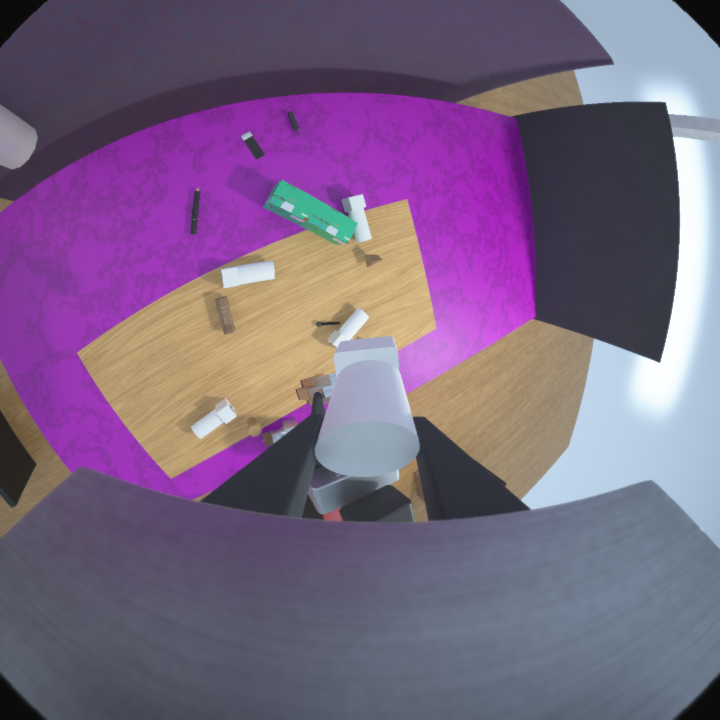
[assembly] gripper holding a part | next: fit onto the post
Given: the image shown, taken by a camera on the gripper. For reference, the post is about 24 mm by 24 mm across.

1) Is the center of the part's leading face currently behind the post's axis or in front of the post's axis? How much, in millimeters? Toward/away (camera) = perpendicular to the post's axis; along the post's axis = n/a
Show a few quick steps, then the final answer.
Leading end at (368, 364), post at (338, 388)
Gap along the axis ≈ 67.4 mm
Pushed straight on, it lands at (333, 373)
Its miss has a component of 1.9 px toward the viewer
Scale that way ≈ 1.23 px/mm
Offset = 1.9 / 1.23 = 1.5 mm
=> in front, 1.5 mm
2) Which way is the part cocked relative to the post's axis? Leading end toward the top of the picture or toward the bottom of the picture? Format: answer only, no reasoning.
up
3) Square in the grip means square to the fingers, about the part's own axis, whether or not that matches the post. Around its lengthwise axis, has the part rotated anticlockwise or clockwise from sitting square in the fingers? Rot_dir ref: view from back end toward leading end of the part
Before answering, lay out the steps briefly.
Across its leading end, its midline runs from (342, 367) to (395, 361)
Square in the fingers, that would run from (341, 364) to (395, 365)
So it's rolled about 7° anticlockwise
=> anticlockwise
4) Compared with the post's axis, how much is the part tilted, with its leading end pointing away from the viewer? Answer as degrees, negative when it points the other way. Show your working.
Leading end at (368, 364)
50 mm back along its center line: (368, 401)
If it were straight, that would be at (417, 351)
The difference has a component of 48.2 px toward the viewer
At about 2.16 px/mm, that's 48.2 / 2.16 = 22.3 mm
Its back end leans asin(22.3 / 50) = 26° that way, so its leading end points away from the viewer
=> 26
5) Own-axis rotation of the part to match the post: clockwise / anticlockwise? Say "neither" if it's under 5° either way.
anticlockwise
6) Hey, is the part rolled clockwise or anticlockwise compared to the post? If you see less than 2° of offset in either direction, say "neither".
clockwise
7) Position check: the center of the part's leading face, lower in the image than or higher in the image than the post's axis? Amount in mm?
higher, 11.5 mm
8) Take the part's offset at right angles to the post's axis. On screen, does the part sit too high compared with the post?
Yes
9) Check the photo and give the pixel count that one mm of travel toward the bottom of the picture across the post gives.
1.3
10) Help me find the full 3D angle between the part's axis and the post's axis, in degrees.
33°
